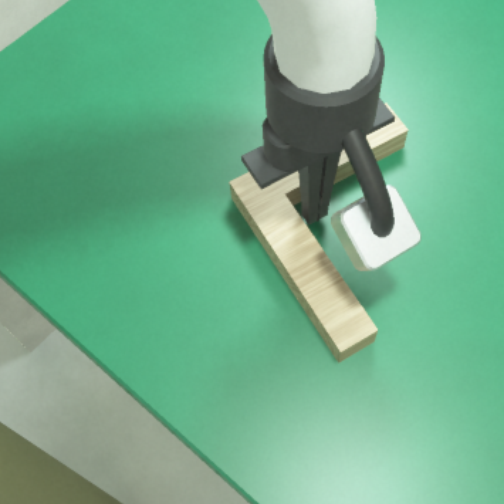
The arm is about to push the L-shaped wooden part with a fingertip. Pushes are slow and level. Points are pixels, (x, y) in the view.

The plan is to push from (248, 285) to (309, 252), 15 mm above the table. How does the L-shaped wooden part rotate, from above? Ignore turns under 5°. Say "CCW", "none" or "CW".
CCW
